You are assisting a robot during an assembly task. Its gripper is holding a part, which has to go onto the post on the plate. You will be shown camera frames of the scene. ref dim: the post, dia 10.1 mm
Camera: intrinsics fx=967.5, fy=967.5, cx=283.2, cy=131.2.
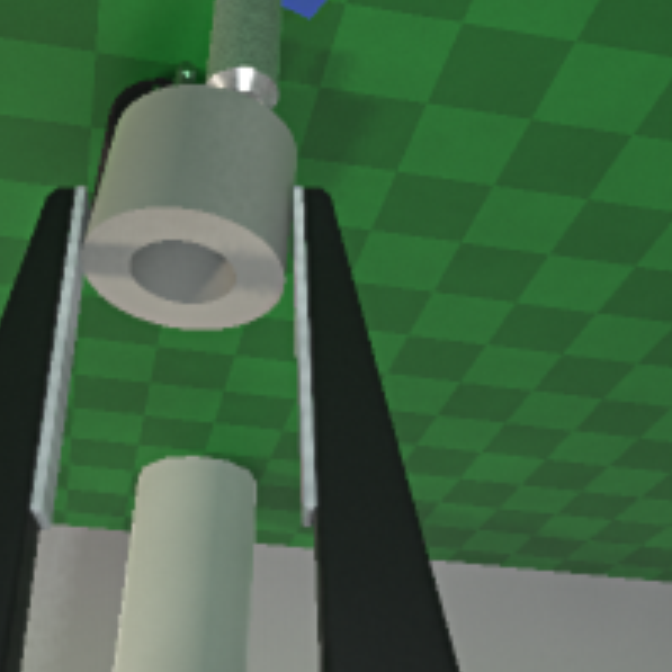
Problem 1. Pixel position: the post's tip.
[240, 105]

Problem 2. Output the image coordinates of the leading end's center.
[206, 149]

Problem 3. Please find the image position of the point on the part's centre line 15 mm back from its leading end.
[188, 243]

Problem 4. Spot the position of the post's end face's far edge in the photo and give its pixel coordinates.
[239, 119]

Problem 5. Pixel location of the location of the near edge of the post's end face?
[242, 89]

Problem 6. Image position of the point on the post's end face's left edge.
[218, 102]

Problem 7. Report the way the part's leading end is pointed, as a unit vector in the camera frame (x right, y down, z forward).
[0.08, -0.72, 0.69]

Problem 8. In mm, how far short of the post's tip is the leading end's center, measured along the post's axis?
9 mm

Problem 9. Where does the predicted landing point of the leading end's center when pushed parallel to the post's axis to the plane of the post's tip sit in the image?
[212, 97]

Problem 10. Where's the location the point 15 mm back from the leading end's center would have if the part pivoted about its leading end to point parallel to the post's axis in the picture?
[196, 246]

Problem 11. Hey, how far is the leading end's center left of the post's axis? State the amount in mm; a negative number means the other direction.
+4

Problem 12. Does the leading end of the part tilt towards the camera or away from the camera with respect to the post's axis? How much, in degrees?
Away, 2°

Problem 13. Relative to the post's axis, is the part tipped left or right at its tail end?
Left

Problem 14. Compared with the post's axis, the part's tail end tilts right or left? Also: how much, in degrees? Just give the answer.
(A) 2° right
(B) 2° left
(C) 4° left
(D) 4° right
C

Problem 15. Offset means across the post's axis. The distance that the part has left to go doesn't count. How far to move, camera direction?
1 mm away from the camera.
